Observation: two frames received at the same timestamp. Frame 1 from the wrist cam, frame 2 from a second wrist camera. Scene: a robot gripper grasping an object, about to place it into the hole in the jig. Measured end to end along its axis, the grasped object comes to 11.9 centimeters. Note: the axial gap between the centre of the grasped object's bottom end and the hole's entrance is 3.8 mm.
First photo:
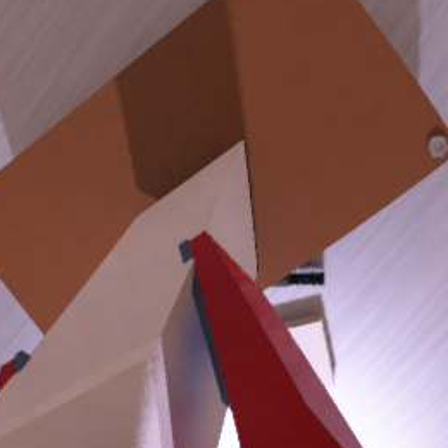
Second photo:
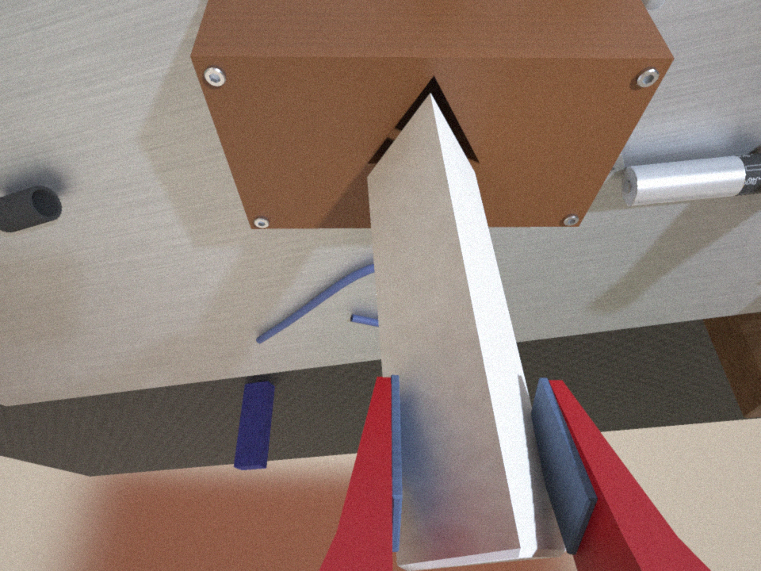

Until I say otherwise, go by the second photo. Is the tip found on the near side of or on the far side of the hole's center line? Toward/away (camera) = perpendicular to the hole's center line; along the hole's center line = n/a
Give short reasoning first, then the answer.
The second photo: tip at (423, 148), hole at (426, 137)
The first photo: tip at (213, 208), hole at (212, 210)
Let g be the gap along the axis, d the offset away from the second photo's camera, and s the offset to the right in the second photo
s ≈ -1.4 mm
In the second photo it looks 3.1 mm out along the axis: 0.66 g + 0.75 d = 3.1
In the first photo it looks -0.1 mm across the axis (right is positive): -0.89 d - 0.45 s = -0.1
Solving: g = 3.8 mm, d = 0.8 mm
=> Far side
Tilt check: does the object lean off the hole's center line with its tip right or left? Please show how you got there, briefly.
Tip at (423, 148)
50 mm back along its center line: (445, 274)
If it were straight, that would be at (435, 275)
The difference has a component of 9.6 px right
At about 3.66 px/mm, that's 9.6 / 3.66 = 2.6 mm
Its tail end leans asin(2.6 / 50) = 3° that way, so its tip points left
=> Left
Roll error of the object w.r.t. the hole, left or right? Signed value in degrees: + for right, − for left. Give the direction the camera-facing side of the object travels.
0
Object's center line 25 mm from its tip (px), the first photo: (200, 237)
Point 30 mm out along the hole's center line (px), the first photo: (202, 241)
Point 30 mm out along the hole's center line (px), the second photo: (433, 206)
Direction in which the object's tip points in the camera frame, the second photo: [-0.08, -0.85, 0.53]
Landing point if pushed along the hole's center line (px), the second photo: (422, 140)
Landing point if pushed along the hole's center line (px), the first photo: (214, 204)
